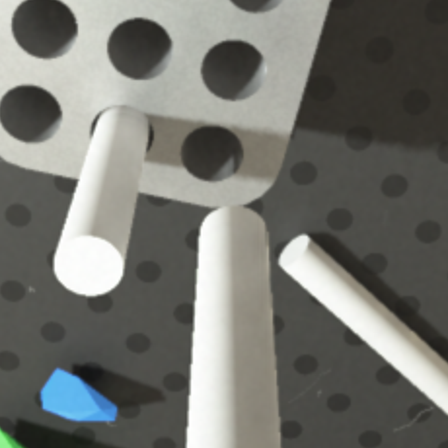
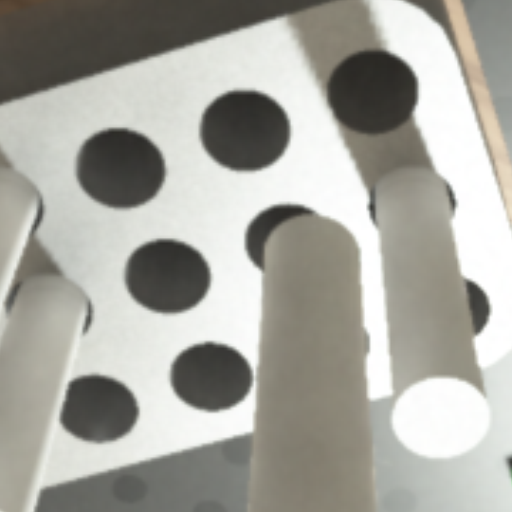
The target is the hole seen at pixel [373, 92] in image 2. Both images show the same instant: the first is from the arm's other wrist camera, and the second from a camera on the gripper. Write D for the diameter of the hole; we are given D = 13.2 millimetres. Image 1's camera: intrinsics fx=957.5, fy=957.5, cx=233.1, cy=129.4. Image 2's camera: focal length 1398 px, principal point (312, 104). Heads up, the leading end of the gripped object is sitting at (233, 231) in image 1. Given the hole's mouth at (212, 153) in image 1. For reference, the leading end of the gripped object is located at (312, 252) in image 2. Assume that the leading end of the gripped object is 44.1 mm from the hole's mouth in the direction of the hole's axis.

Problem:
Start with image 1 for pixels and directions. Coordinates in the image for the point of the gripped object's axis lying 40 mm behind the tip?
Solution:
(234, 394)

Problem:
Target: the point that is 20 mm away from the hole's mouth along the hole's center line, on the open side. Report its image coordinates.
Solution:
(209, 200)

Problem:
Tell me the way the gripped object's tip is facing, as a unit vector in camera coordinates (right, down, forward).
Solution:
[0.00, -0.41, 0.91]

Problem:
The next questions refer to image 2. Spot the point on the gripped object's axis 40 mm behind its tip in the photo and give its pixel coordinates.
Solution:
(312, 490)

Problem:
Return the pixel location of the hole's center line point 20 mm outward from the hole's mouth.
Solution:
(379, 156)

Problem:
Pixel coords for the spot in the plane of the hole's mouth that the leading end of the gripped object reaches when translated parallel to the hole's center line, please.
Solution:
(312, 92)

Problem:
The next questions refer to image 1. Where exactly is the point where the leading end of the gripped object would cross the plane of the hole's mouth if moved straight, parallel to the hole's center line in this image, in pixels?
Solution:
(233, 122)

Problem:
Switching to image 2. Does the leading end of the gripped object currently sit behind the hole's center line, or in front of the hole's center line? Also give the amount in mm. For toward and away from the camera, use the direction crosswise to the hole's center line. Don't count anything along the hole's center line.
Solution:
in front, 0.5 mm

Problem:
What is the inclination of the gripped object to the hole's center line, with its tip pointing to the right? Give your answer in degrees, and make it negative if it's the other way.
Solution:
0

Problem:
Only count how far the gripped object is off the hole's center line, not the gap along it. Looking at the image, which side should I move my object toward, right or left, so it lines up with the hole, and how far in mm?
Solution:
Right, 8.5 mm

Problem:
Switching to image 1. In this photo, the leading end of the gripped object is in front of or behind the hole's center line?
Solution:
in front

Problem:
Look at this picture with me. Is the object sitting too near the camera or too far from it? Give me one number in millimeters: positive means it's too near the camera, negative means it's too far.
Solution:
+7.4 mm
